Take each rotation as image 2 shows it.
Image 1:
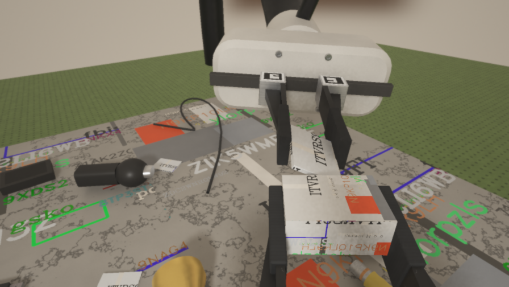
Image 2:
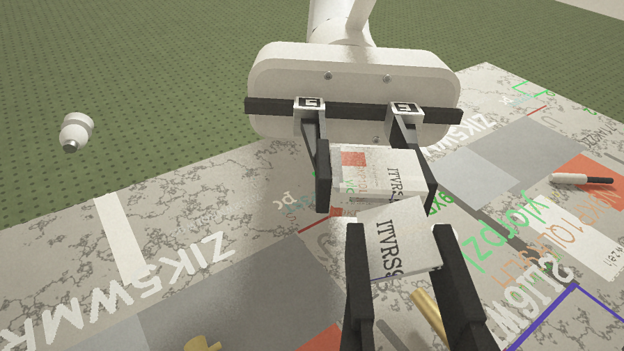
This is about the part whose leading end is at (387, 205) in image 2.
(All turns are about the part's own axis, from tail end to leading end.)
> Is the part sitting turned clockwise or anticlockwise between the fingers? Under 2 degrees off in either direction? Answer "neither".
anticlockwise
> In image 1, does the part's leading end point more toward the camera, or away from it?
toward
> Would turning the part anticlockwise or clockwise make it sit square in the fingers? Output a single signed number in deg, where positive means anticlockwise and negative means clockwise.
-22
